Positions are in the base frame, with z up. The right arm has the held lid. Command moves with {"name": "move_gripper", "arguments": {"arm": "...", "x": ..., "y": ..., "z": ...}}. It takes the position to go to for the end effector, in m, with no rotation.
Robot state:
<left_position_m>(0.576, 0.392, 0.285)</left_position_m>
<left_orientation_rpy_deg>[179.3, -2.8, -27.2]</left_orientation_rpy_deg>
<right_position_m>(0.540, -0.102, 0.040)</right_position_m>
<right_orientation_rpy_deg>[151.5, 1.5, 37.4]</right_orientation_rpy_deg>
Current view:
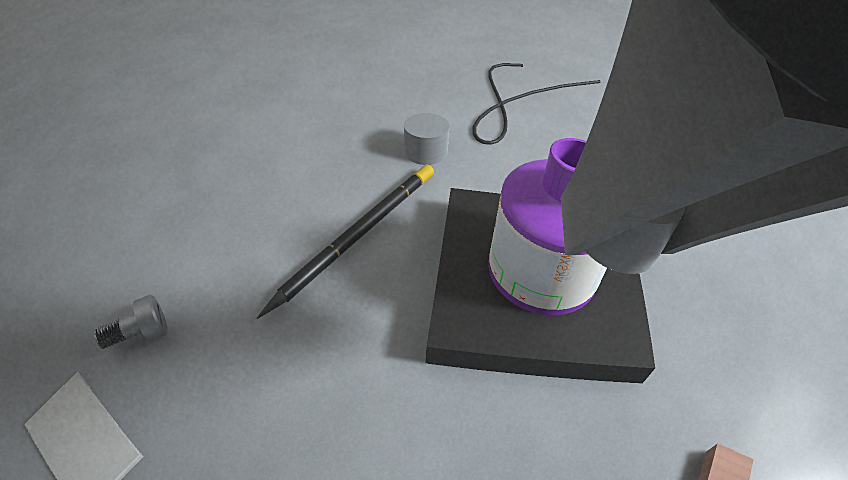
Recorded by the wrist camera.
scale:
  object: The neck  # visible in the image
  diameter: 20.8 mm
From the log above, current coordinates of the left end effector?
(0.576, 0.392, 0.285)
